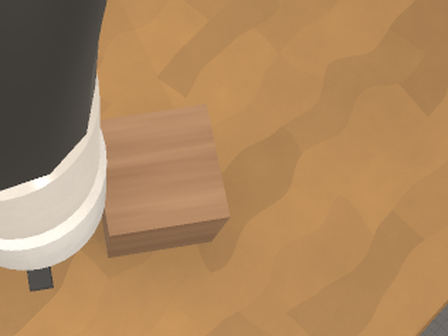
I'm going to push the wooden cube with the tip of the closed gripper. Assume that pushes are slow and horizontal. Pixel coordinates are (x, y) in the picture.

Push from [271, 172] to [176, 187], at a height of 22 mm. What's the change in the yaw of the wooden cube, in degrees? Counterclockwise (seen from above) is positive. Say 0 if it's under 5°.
0
